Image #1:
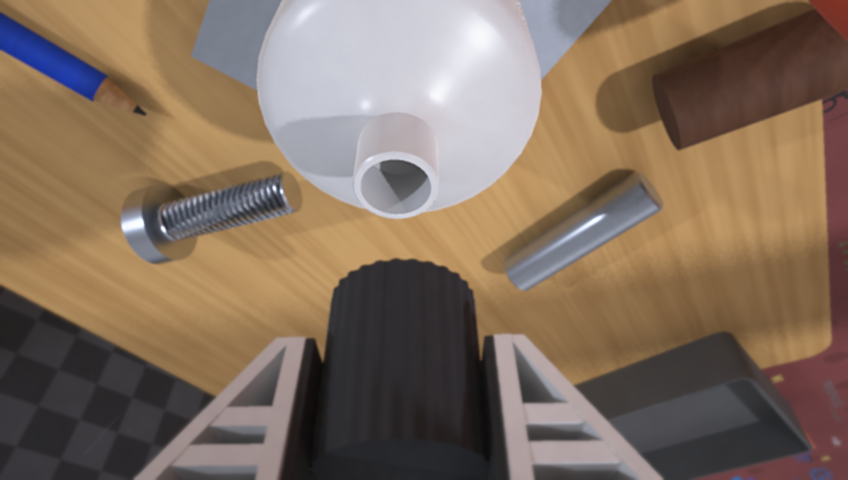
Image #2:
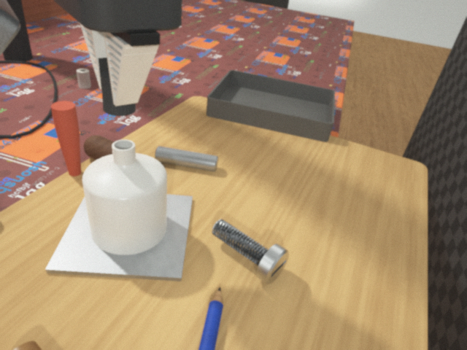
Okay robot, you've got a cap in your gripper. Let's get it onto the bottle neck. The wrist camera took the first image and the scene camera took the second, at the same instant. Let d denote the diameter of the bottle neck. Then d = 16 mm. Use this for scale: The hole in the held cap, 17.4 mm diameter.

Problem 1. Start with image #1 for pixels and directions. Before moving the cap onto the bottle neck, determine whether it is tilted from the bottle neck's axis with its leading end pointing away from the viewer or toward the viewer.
toward
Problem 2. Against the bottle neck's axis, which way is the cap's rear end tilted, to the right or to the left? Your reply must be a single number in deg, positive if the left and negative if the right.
-1
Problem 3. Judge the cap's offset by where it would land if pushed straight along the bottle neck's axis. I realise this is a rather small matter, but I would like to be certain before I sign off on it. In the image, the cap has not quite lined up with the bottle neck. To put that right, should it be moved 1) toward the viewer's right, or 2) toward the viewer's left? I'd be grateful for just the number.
2
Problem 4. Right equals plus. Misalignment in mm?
2.0 mm
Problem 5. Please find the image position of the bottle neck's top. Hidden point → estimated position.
[395, 188]
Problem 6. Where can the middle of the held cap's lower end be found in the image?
[403, 303]
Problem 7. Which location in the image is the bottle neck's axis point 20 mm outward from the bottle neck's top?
[391, 270]
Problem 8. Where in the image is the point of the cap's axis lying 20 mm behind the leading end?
[401, 439]
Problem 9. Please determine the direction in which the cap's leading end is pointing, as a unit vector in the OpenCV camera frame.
[-0.01, -0.75, 0.66]
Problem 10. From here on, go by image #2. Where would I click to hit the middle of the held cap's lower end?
[119, 109]
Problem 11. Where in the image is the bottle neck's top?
[123, 144]
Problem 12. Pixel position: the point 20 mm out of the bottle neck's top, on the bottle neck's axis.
[121, 119]
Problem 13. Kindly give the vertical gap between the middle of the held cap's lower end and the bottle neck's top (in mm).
26.8 mm
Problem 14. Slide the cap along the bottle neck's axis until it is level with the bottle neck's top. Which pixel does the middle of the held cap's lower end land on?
[122, 143]
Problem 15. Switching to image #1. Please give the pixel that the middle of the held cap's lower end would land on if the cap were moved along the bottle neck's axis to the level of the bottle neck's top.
[406, 186]
